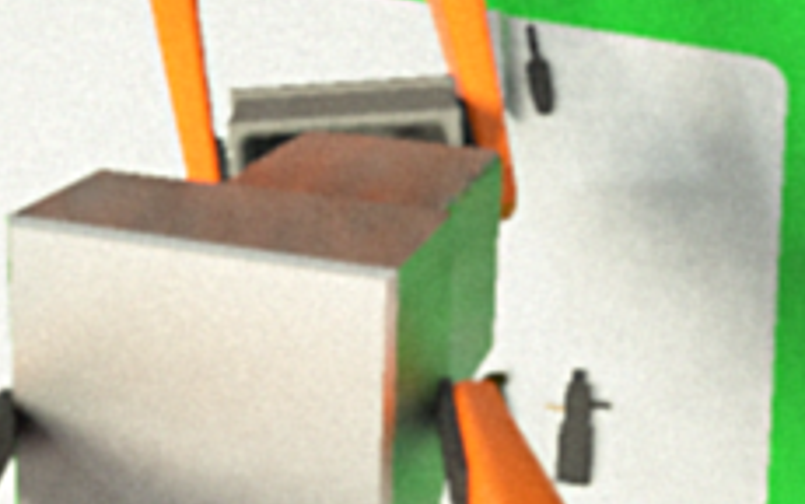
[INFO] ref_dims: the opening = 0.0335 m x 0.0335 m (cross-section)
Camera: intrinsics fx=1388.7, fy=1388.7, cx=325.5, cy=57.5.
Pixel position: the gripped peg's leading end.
(397, 240)

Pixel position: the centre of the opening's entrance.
(350, 230)

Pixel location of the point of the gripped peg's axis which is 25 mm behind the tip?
(343, 293)

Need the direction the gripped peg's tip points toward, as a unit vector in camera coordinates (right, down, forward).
[0.35, -0.18, 0.92]

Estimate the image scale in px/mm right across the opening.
6.1

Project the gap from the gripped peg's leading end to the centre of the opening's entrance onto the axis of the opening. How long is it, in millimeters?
Unclear from nearly end-on: roughly 0 to 16 mm. A look from the side would help.

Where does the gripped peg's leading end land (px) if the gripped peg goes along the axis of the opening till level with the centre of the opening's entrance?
(395, 225)

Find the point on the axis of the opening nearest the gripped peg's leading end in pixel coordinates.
(350, 245)

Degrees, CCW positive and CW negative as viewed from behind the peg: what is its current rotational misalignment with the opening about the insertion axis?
-5°

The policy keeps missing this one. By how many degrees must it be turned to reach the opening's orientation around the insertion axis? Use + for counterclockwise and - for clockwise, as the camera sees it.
5°

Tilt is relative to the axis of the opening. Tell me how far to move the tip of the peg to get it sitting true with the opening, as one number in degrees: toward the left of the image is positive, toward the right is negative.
20°

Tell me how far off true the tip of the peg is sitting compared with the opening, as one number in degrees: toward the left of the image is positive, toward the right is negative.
-20°

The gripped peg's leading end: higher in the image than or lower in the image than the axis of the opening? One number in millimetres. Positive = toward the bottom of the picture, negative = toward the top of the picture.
-0.9

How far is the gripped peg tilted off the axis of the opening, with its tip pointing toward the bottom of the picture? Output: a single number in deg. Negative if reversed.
-3

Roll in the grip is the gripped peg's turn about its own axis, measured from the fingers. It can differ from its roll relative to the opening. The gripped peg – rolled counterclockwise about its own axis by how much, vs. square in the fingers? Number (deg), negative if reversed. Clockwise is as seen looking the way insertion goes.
-3
